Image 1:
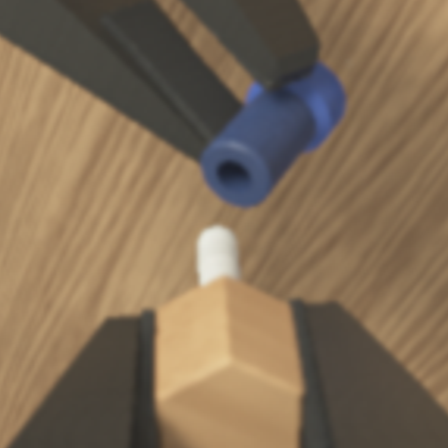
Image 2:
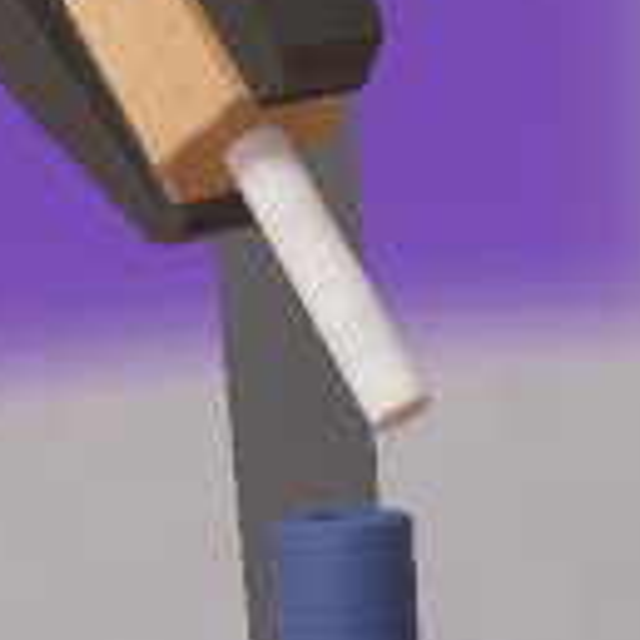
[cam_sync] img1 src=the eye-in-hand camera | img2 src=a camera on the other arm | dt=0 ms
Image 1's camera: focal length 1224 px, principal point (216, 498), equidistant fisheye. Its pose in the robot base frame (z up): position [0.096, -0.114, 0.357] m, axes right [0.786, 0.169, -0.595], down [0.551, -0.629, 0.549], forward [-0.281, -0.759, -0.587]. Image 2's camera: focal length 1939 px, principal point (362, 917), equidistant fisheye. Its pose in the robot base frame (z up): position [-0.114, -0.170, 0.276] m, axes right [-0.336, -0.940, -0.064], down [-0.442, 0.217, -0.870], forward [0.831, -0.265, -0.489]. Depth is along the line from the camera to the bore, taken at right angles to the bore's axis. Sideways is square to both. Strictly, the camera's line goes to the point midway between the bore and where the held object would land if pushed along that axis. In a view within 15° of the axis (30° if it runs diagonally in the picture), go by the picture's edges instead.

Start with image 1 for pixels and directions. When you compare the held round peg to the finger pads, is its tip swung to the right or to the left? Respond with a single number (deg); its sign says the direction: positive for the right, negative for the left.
0
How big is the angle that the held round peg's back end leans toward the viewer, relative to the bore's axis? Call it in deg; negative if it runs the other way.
27
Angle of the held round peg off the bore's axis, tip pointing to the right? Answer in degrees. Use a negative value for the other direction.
-16
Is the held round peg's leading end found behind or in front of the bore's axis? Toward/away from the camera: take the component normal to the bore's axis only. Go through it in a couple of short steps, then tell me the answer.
Image 1: tip at (217, 243), bore at (234, 176)
Image 2: tip at (404, 415), bore at (341, 515)
Let g be the gap along the axis, d the offset away from image 1's camera, and s the offset to the right in image 1
s ≈ 4.2 mm
In image 1 it looks 8.8 mm out along the axis: 0.68 g + 0.73 d - 0.01 s = 8.8
In image 2 it looks 7.9 mm out along the axis: 1.0 g - 0.01 d + 0.1 s = 7.9
Solving: g = 7.5 mm, d = 5.1 mm
So: behind
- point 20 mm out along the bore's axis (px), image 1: (167, 255)
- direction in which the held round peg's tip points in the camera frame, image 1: [-0.03, -0.61, 0.79]
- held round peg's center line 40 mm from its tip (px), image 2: (186, 28)
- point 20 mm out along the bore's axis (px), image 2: (328, 262)
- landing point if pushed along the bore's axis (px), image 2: (408, 507)
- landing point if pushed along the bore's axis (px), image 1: (240, 214)
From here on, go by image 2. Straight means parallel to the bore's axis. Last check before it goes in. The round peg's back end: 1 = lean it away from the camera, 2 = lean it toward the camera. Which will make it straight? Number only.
2
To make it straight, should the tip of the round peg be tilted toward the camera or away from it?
The tip should be tilted 19° away from the camera.
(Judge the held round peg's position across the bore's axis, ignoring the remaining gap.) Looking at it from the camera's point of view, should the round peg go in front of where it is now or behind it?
front
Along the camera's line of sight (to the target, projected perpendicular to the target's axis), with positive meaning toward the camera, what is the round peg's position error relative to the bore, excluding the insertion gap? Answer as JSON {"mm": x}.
{"mm": -4.0}
